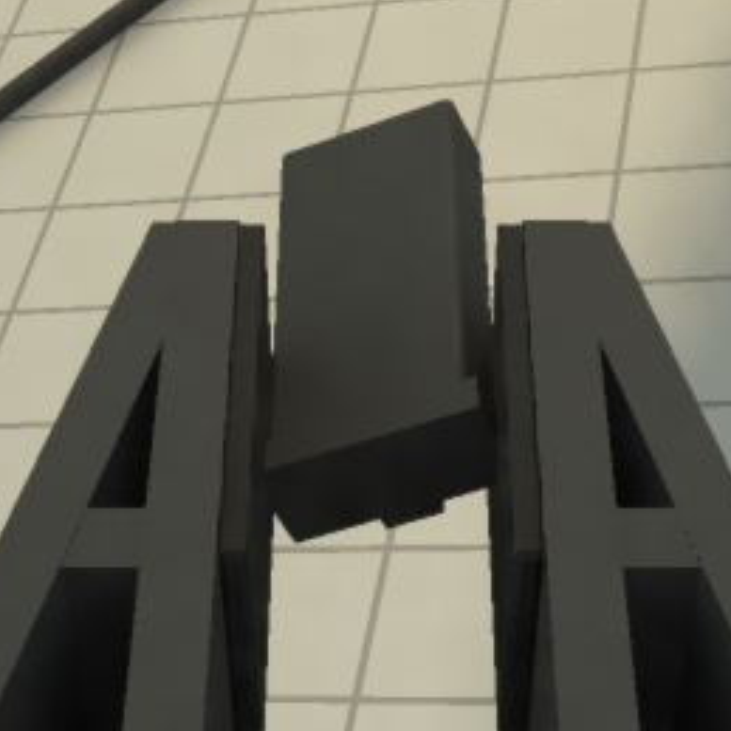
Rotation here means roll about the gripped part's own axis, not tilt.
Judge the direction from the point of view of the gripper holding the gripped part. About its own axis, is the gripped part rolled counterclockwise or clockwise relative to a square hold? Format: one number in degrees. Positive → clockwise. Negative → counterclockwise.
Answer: -23
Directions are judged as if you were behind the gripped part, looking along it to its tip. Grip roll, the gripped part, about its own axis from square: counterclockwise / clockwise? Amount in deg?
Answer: 23 deg counterclockwise
